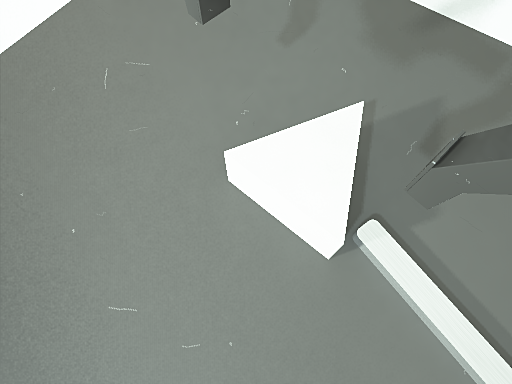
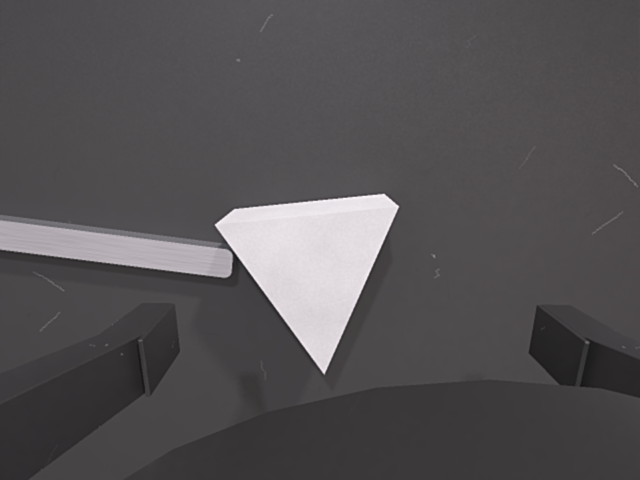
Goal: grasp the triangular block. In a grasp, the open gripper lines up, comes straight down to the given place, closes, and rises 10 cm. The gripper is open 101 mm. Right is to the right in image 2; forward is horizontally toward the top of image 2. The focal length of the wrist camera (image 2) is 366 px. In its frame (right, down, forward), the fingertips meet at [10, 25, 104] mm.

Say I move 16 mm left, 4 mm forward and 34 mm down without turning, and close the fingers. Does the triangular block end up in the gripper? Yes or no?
No

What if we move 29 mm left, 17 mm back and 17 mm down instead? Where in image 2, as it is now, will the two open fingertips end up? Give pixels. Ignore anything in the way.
[117, 347] and [412, 349]

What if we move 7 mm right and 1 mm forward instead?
[201, 323] and [557, 325]

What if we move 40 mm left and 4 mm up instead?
[28, 334] and [395, 336]

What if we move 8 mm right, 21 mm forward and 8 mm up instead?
[189, 267] and [595, 268]

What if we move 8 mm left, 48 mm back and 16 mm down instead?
[185, 424] and [464, 426]

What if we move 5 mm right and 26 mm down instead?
[221, 291] and [505, 292]
